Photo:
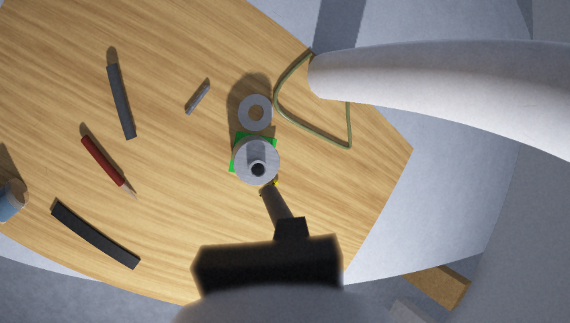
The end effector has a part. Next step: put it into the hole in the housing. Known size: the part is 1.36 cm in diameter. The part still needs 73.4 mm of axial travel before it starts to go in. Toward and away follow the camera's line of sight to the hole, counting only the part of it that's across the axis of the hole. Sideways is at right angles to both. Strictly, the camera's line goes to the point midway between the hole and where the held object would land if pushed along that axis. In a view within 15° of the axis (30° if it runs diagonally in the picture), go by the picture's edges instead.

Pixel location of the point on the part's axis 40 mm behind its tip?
[280, 215]

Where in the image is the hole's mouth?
[258, 169]

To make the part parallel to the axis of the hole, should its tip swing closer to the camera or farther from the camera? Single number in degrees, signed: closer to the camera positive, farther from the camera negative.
-1.7

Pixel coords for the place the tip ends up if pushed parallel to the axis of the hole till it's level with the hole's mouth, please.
[257, 169]

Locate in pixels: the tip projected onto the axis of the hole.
[270, 193]

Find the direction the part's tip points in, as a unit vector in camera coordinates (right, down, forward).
[-0.23, -0.25, 0.94]

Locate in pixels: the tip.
[269, 192]

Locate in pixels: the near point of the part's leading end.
[265, 185]

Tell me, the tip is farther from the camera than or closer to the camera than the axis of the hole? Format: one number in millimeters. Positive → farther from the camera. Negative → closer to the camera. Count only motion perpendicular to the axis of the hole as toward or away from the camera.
-1
